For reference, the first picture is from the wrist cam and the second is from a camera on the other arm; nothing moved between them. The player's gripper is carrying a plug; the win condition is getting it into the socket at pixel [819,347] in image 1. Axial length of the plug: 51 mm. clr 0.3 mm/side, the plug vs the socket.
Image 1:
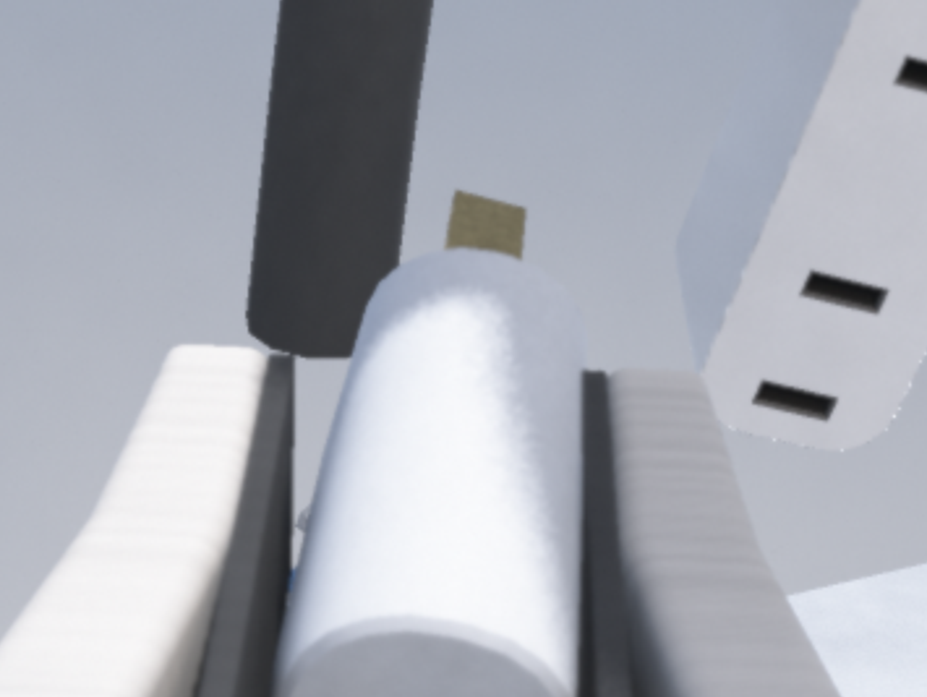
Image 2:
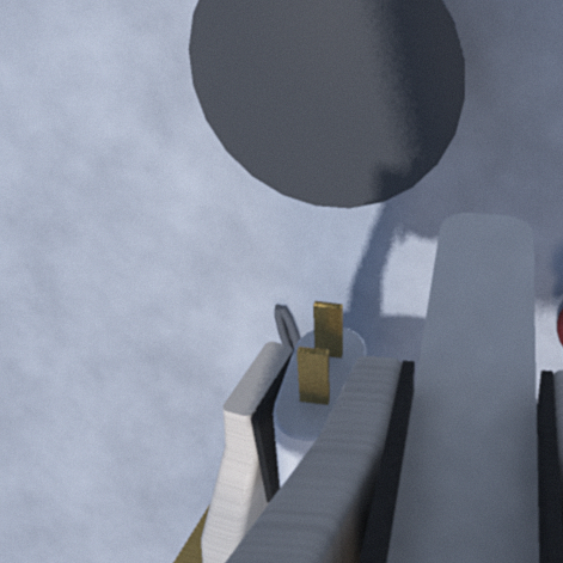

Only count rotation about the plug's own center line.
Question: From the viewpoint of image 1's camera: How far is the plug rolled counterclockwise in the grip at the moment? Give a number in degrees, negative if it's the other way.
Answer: -12
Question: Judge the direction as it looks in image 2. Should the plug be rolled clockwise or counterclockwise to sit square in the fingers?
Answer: clockwise
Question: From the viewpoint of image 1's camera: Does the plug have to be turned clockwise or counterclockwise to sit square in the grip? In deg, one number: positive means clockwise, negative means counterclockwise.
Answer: -12
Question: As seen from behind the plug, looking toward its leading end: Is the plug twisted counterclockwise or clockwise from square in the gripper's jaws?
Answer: clockwise
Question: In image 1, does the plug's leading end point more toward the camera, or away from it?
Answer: away
